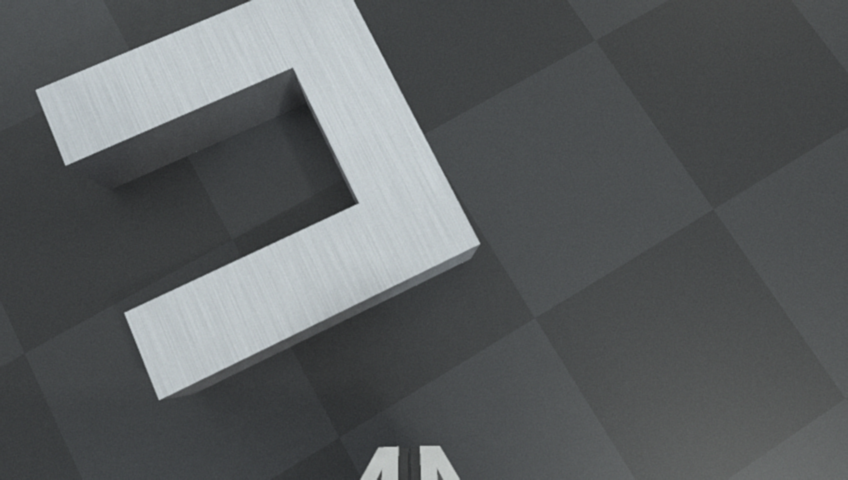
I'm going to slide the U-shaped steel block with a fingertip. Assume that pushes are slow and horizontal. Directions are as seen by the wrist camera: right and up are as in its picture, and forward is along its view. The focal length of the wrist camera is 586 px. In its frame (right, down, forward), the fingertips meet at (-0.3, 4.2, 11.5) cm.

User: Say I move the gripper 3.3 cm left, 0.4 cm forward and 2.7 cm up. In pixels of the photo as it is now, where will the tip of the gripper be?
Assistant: (248, 316)

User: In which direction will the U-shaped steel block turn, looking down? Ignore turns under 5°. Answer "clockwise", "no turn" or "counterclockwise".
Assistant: clockwise
